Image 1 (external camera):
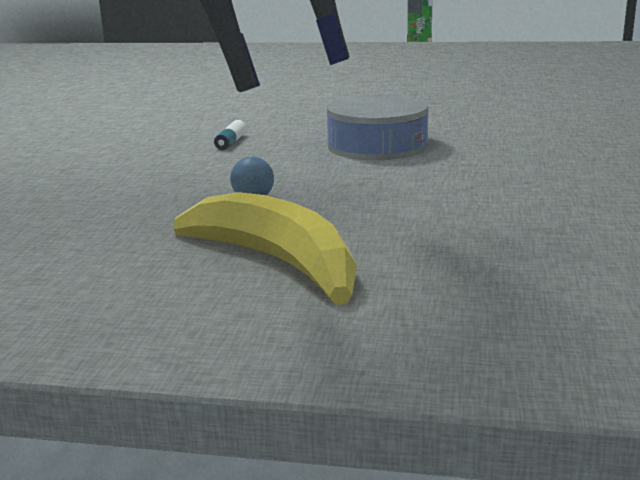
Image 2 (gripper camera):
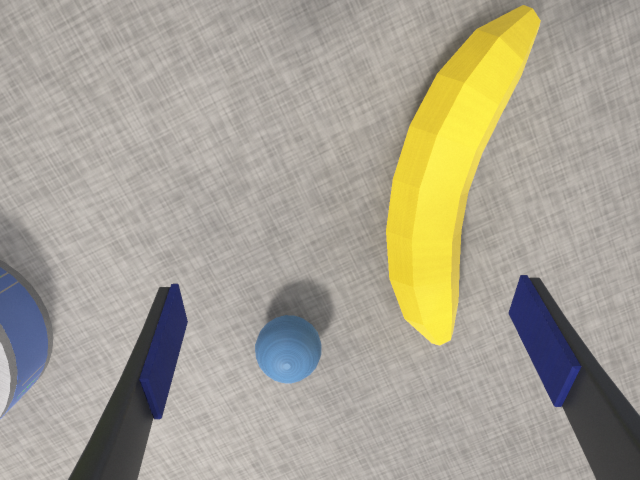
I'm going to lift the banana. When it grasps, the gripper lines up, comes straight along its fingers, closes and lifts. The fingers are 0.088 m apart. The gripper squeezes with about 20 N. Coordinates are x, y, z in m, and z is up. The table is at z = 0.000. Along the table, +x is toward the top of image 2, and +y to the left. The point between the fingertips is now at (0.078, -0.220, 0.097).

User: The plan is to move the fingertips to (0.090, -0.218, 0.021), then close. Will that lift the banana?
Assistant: No

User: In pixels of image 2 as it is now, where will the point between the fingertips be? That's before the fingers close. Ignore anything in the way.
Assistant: (328, 197)

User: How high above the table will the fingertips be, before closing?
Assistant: 0.021 m

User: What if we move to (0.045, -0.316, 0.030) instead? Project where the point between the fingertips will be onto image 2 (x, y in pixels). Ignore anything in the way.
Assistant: (558, 305)

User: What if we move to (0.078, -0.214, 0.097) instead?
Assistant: (326, 298)

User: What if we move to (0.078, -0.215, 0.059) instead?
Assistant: (325, 254)

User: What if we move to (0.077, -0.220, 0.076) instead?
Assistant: (343, 271)
